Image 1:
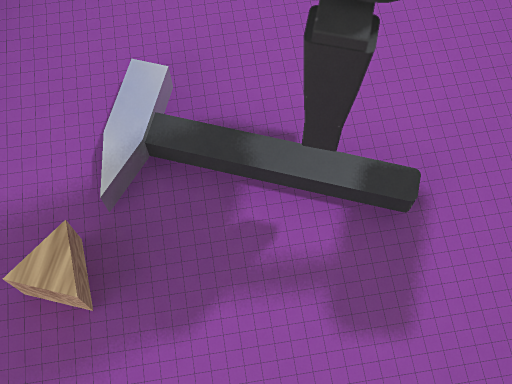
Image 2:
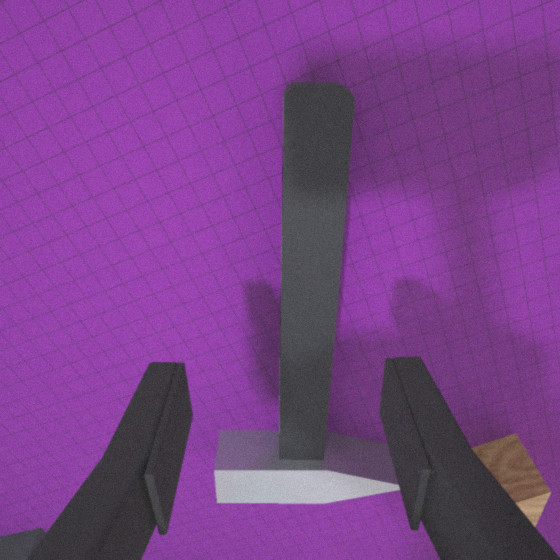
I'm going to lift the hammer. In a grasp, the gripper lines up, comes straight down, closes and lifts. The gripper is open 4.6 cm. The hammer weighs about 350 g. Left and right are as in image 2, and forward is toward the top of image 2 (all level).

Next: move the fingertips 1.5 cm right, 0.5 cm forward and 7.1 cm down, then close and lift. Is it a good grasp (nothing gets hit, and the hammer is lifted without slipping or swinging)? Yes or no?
No

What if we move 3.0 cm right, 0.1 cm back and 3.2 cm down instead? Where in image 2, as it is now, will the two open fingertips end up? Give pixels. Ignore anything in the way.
[306, 317] and [458, 314]

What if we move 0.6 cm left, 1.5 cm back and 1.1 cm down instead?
[181, 402] and [347, 398]

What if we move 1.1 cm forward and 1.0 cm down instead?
[191, 327] and [378, 323]

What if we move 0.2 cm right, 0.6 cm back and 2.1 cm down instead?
[212, 354] and [372, 351]

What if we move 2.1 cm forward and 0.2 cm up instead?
[178, 322] and [394, 317]

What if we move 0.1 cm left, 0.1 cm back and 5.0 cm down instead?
[212, 287] and [348, 284]

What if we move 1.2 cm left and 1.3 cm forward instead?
[130, 345] and [334, 341]

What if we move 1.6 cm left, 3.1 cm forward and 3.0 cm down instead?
[136, 220] and [310, 216]
